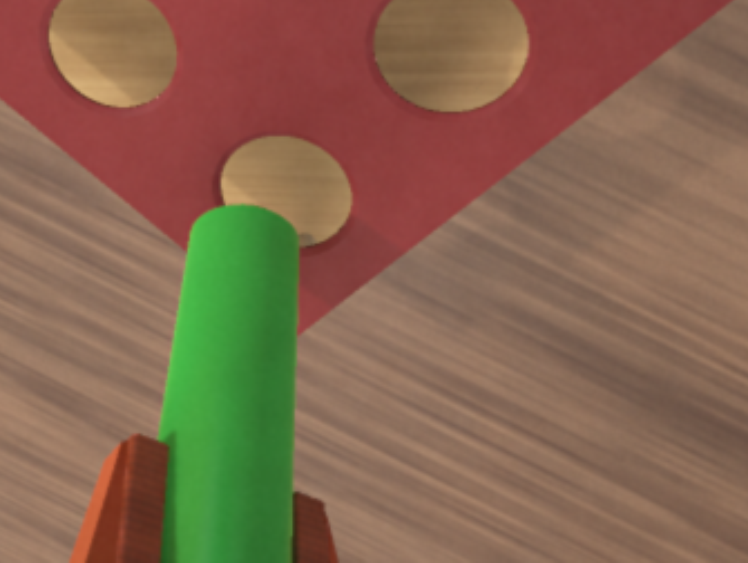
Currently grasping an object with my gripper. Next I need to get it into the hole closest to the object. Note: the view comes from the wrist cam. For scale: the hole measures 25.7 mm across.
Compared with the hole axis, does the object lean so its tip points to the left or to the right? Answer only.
left

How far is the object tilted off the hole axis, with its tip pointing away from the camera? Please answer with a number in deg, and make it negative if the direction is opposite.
-13

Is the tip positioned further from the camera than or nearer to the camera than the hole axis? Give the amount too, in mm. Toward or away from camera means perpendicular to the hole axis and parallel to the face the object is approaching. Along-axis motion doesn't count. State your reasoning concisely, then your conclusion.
Tip at (245, 235), hole at (284, 196)
Gap along the axis ≈ 9.3 mm
Pushed straight in, it lands at (255, 206)
Its miss has a component of 18.7 px further from the camera
Scale that way ≈ 4.28 px/mm
Offset = 18.7 / 4.28 = 4.4 mm
So: 4.4 mm further

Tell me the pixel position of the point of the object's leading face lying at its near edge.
(256, 205)

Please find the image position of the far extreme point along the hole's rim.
(267, 247)
